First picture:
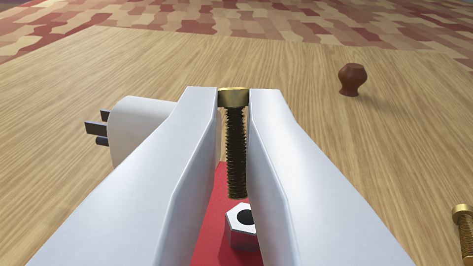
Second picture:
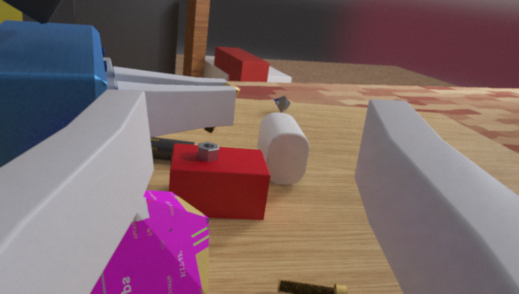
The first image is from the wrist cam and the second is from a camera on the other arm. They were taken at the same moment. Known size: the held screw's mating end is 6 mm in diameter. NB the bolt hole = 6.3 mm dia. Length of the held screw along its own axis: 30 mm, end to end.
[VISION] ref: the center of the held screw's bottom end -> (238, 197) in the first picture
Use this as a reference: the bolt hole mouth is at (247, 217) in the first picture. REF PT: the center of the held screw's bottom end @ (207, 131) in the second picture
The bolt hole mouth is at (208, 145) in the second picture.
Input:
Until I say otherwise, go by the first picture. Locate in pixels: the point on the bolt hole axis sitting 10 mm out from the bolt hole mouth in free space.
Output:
(249, 189)

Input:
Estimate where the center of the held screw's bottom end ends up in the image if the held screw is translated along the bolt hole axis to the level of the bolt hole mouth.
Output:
(237, 217)

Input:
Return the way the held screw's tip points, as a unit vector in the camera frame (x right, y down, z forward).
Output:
[0.04, 1.00, 0.07]

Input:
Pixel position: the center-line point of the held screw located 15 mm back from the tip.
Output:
(235, 142)

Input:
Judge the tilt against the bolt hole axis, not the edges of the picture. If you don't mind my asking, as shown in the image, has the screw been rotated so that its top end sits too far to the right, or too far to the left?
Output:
Its top end sits 6° too far to the left.

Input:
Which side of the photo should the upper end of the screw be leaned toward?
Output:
The right.

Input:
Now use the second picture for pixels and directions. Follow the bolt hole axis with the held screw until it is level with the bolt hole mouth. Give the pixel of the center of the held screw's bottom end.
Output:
(206, 143)

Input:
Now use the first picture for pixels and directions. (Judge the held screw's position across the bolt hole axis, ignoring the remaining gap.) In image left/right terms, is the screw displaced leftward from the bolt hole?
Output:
Yes

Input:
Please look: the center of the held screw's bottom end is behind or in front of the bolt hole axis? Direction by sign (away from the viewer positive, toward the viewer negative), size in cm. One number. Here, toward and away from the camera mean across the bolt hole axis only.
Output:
-0.05

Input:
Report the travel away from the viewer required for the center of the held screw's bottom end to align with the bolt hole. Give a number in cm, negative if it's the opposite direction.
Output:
0.05

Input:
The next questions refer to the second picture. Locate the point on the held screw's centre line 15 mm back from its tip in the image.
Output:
(220, 108)

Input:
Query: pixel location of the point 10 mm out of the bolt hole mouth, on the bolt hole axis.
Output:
(210, 129)

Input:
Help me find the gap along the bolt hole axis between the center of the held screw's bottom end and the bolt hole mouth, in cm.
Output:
0.75 cm

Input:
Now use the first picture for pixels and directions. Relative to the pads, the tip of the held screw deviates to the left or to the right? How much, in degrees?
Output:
Right, 4 degrees

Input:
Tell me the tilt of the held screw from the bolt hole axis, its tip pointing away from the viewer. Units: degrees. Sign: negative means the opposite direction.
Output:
-26

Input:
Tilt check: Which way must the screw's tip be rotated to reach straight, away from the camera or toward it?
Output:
The tip must be rotated 26° away from the camera.

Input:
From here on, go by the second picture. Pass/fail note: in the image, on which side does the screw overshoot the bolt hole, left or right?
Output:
Left

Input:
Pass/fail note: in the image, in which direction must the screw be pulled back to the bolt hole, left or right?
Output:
Right
